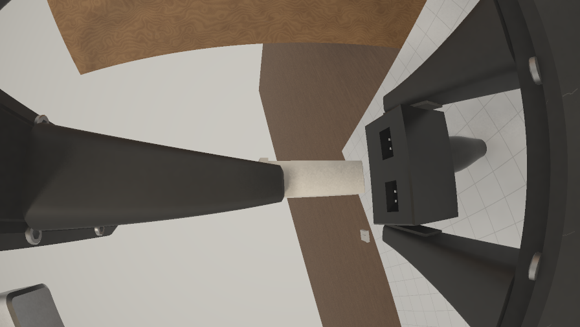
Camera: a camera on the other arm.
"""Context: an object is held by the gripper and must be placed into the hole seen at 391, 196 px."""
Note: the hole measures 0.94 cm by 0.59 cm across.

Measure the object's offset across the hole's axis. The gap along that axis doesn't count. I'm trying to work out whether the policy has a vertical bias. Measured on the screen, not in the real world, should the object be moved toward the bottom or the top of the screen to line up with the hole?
Bottom
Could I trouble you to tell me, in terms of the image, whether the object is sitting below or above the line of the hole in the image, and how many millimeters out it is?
Above, 6.0 mm
